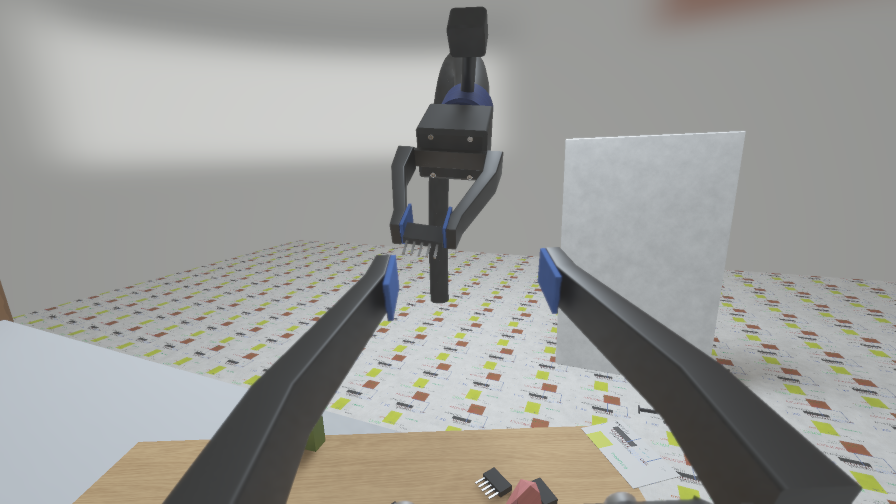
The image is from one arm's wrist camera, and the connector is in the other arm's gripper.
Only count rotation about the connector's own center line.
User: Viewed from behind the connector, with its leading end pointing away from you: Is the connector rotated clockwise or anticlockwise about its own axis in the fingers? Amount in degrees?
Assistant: anticlockwise, 5.2°
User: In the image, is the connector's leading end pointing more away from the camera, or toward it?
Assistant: toward
